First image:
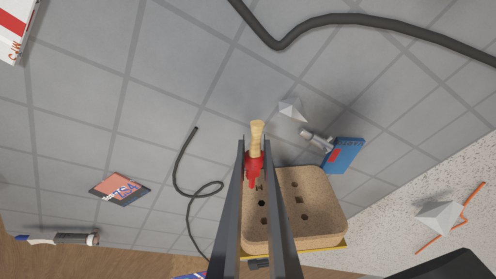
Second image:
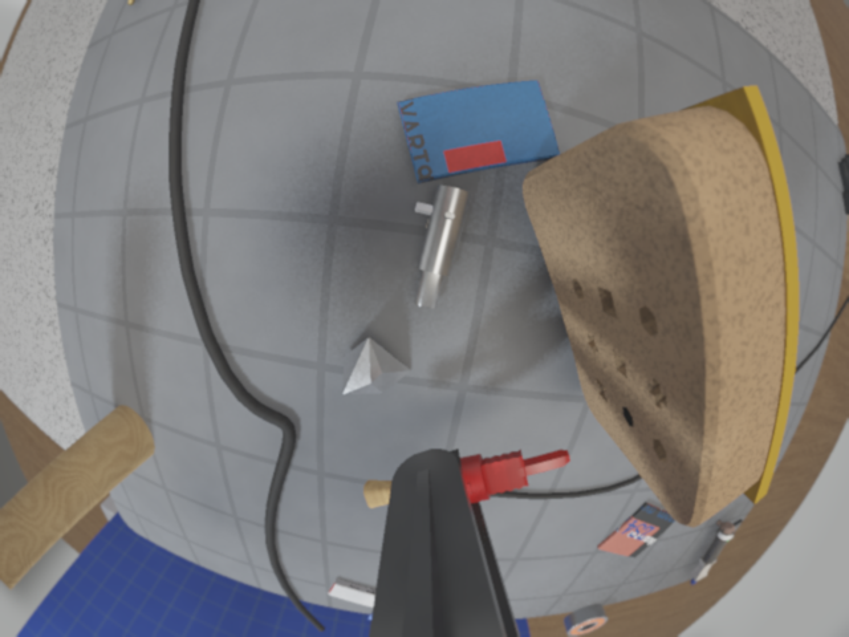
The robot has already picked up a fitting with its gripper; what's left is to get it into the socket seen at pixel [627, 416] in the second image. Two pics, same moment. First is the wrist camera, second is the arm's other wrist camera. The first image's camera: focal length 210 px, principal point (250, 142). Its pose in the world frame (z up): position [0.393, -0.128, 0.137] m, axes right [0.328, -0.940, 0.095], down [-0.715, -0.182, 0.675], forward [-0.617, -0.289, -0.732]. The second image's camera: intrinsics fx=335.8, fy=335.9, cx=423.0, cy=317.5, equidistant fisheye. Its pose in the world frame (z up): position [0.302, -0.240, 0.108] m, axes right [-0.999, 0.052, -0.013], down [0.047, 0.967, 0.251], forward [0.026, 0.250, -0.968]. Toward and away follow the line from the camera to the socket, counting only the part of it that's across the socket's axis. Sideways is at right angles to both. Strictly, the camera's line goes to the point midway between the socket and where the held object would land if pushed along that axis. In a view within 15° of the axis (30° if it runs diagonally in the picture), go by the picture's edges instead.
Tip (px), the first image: (251, 187)
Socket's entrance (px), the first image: (261, 203)
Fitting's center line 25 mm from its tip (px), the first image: (253, 163)
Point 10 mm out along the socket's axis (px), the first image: (261, 196)
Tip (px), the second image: (568, 455)
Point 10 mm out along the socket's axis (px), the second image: (594, 433)
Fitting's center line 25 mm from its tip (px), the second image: (479, 477)
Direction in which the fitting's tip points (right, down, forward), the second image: [0.94, -0.27, -0.19]
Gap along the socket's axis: 16.9 mm
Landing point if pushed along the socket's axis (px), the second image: (622, 430)
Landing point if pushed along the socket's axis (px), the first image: (251, 199)
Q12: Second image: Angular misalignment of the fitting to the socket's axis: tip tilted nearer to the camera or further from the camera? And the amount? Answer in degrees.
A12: Nearer, 1°
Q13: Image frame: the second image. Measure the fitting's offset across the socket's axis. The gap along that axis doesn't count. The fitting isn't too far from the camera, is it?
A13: Yes, it is.
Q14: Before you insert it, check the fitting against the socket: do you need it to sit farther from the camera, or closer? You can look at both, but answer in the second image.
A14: Closer
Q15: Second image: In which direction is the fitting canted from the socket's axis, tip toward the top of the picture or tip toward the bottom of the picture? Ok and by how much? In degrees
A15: Down, 8°
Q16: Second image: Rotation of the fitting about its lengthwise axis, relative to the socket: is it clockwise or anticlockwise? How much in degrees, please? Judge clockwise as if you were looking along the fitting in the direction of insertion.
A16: Hard to tell from this view: probably between 8° anticlockwise and 41° anticlockwise. I'd look again from closer, or from another side.
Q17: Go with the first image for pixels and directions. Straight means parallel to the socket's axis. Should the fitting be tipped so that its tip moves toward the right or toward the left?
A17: Its tip should move toward the right.
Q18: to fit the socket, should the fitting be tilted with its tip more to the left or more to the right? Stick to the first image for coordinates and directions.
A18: right
